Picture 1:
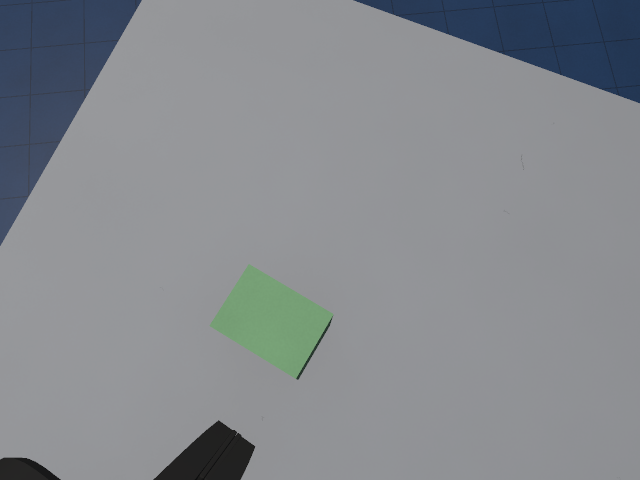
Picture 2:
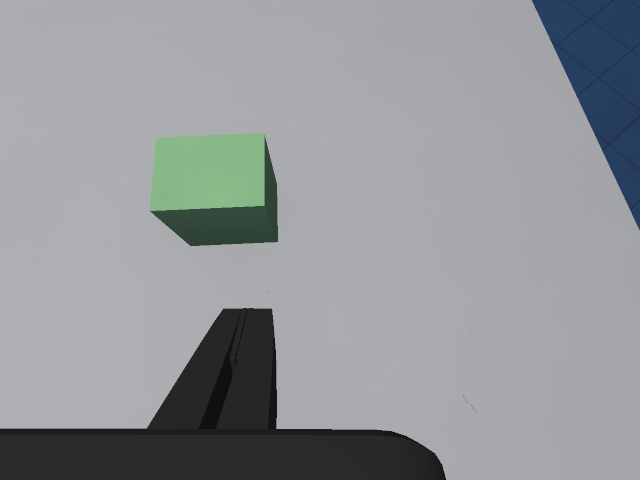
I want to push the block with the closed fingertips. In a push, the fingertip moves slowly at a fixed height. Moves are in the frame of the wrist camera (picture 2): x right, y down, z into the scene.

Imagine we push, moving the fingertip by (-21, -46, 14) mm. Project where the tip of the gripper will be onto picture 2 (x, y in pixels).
(200, 187)

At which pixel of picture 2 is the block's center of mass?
(223, 195)

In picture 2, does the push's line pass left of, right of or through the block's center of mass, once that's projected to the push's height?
Left of it

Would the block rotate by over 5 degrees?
Yes.

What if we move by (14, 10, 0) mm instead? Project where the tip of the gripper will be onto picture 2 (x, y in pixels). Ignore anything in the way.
(290, 350)

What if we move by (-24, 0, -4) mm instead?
(174, 323)
